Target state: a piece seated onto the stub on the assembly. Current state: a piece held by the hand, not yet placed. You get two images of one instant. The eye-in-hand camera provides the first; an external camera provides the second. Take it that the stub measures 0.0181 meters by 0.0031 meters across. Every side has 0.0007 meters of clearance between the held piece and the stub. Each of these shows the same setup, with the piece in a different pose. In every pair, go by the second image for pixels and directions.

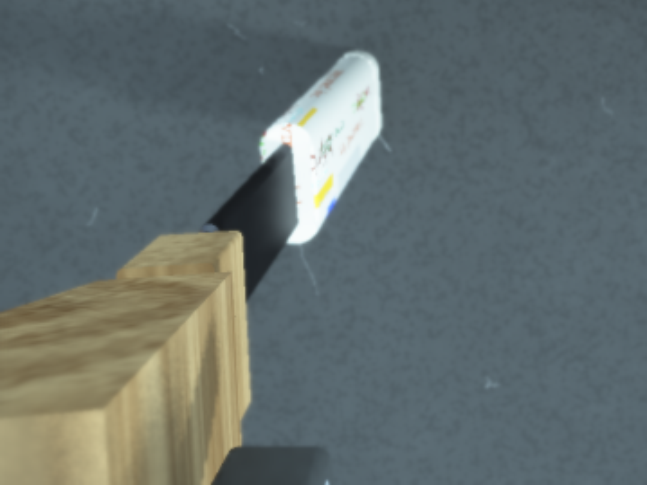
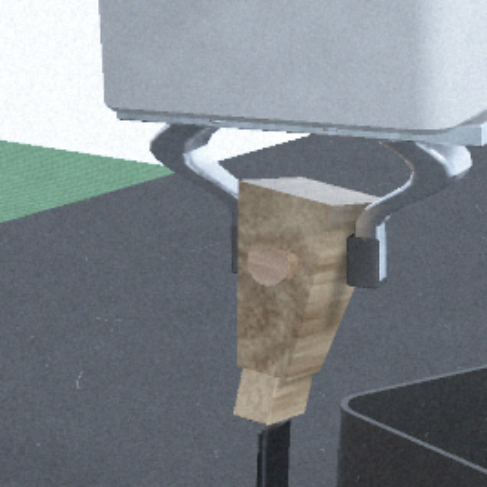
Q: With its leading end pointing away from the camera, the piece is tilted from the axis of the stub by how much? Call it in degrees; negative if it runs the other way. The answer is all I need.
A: -5.0

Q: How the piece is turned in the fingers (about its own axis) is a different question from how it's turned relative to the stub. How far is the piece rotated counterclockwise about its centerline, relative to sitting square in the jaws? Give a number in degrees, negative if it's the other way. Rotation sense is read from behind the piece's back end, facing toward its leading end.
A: 0.9

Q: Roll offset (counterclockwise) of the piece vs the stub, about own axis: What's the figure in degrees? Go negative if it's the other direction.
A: 0.3
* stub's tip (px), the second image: (274, 422)
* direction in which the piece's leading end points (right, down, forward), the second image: [-0.20, 0.95, 0.22]
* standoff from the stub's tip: 4.0 mm

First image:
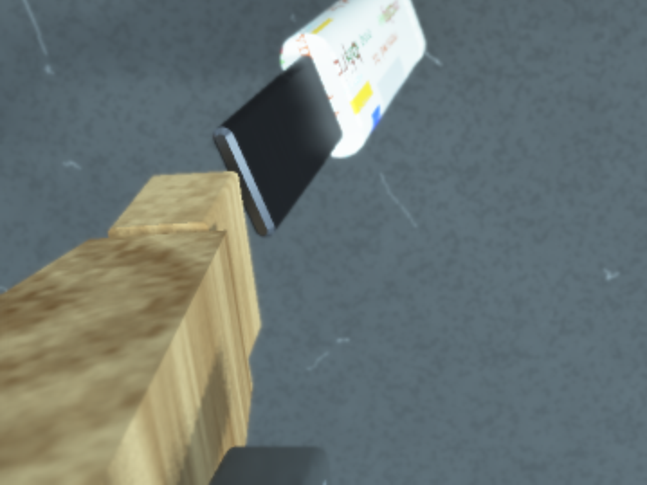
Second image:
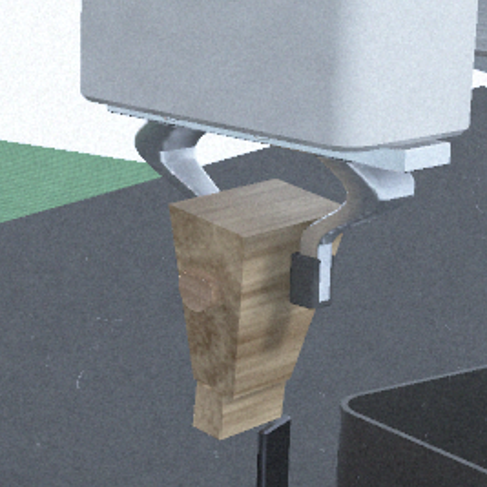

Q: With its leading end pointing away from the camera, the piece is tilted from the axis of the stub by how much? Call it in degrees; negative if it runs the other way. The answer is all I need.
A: 6.7

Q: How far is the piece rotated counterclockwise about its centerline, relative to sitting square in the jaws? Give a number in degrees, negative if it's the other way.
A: -0.1

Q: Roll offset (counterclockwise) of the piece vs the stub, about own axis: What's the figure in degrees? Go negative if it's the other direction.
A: -16.4
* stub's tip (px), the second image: (274, 422)
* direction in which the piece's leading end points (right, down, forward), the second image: [-0.11, 0.90, 0.42]
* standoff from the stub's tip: 1.3 mm

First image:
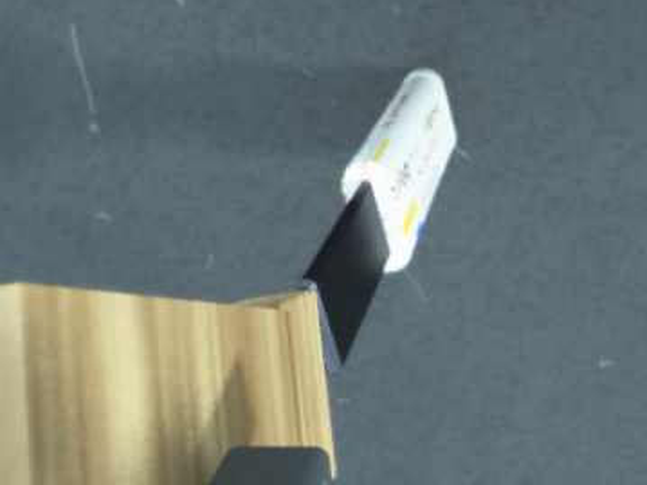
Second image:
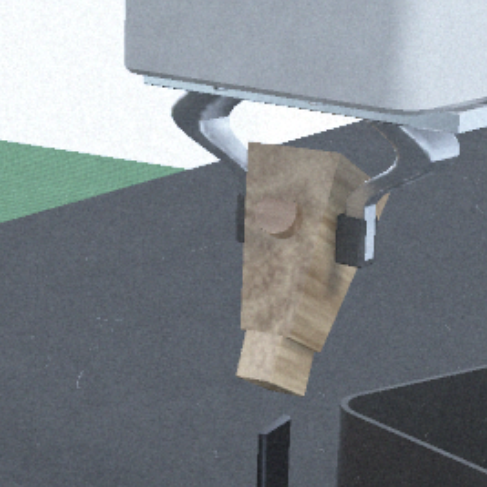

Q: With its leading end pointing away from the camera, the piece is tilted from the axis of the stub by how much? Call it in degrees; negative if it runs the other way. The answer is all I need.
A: -23.0

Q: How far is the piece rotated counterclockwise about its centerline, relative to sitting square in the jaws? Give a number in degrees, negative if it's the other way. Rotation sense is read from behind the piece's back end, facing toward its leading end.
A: 9.6

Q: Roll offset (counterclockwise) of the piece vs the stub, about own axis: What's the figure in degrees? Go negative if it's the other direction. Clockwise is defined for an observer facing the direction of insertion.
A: 0.1
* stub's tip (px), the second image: (274, 422)
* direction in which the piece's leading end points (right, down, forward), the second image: [-0.22, 0.97, -0.08]
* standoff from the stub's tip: 11.3 mm
